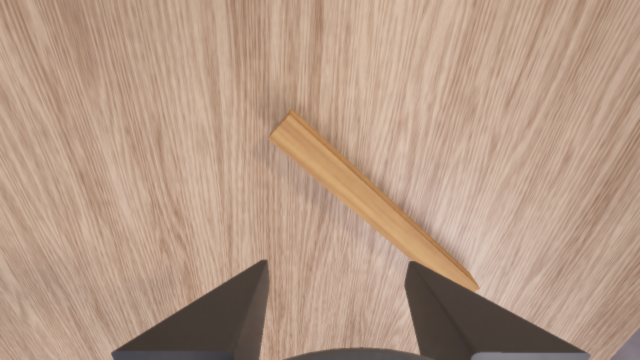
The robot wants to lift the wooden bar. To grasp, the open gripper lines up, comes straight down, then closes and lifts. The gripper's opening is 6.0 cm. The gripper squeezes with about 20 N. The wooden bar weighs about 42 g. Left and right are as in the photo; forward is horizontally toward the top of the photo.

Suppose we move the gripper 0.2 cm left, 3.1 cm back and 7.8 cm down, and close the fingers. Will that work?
No

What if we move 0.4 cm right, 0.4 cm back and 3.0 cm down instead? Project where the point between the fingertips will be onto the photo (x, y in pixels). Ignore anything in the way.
(340, 236)

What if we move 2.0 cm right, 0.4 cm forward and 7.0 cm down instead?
(362, 186)

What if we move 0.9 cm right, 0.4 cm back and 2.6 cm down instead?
(352, 239)

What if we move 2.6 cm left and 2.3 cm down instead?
(283, 238)
